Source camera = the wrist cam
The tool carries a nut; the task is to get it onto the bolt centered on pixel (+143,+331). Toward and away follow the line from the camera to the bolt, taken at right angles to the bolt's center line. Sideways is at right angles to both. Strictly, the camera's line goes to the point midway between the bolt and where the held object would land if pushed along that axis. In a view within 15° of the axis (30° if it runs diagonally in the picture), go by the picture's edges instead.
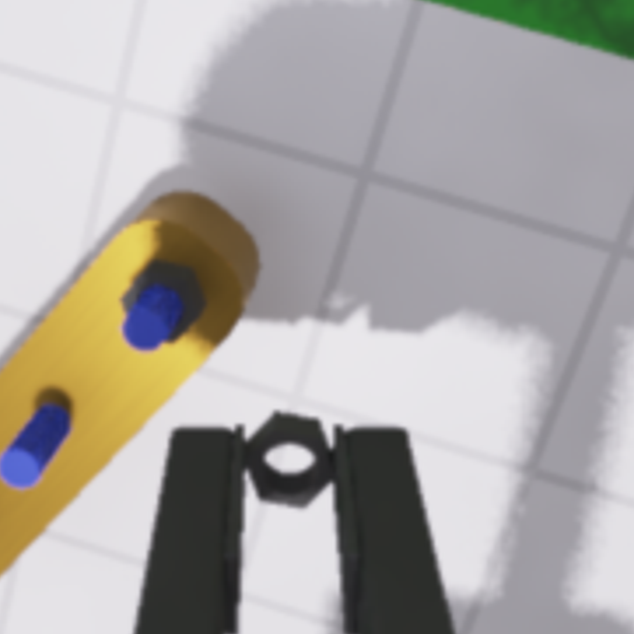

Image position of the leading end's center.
(290,447)

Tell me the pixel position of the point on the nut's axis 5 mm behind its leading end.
(289,464)

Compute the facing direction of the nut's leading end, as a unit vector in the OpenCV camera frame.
[0.03, -0.27, 0.96]

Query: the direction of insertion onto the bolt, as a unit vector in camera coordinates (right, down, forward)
[0.12, -0.26, 0.96]

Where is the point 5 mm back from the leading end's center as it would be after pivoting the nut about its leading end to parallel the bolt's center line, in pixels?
(286,464)

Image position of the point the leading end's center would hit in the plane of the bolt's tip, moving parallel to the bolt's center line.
(293,432)

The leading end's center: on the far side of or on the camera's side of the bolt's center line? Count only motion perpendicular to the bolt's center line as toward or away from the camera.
Far side
